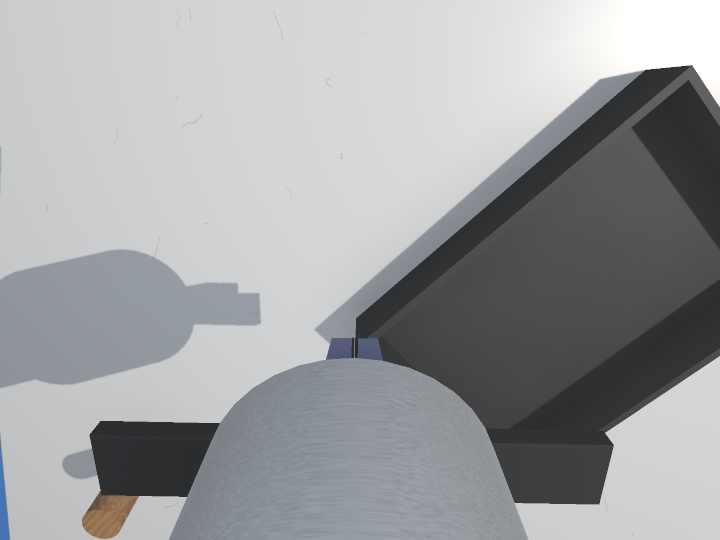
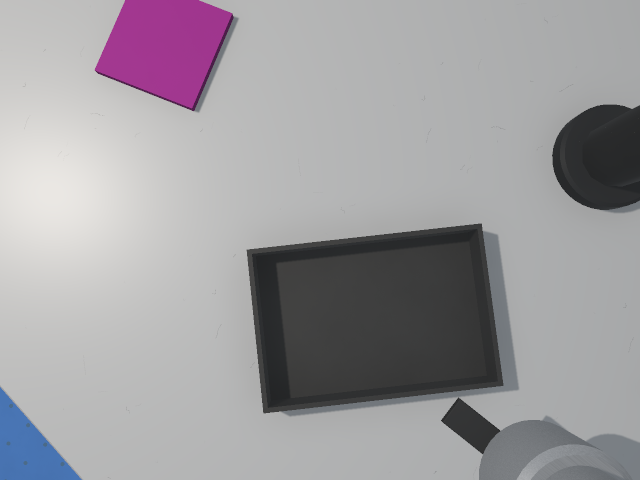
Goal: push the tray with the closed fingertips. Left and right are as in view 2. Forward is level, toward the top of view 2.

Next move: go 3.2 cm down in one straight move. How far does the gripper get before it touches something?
All the way
